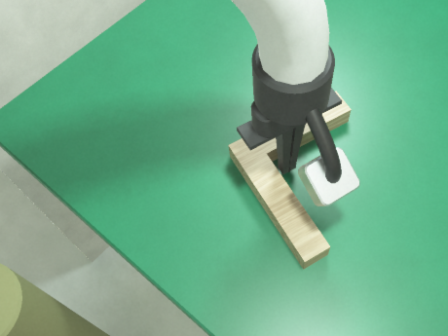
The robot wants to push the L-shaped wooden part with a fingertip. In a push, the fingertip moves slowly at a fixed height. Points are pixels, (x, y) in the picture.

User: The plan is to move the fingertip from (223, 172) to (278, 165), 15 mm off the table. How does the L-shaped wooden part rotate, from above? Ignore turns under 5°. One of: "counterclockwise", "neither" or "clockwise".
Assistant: neither
